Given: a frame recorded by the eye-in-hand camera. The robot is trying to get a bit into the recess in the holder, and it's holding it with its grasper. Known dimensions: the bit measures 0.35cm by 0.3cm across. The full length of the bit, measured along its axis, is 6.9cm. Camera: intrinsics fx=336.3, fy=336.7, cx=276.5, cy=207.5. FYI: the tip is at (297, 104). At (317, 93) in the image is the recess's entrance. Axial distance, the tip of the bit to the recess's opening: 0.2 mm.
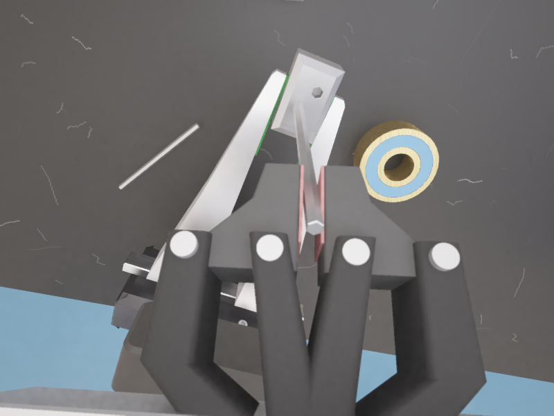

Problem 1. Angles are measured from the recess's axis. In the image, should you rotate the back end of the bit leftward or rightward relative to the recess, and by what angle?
Leftward, 2°
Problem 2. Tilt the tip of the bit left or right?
Right
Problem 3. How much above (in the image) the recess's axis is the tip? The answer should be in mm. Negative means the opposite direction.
-3.9
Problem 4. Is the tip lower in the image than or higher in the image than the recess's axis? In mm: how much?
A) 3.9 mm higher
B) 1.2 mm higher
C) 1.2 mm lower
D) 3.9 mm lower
D
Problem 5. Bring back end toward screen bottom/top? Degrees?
Toward screen top, 3°
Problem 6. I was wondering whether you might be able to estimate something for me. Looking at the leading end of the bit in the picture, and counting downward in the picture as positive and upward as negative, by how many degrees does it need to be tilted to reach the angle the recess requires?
+3°
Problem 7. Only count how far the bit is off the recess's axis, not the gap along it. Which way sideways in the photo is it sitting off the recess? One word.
left
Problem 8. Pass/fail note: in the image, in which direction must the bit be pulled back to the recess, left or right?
Right
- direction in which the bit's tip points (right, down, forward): [0.00, -0.58, 0.82]
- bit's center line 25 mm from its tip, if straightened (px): (299, 128)
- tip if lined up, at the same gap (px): (317, 93)
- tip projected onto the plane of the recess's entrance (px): (297, 104)
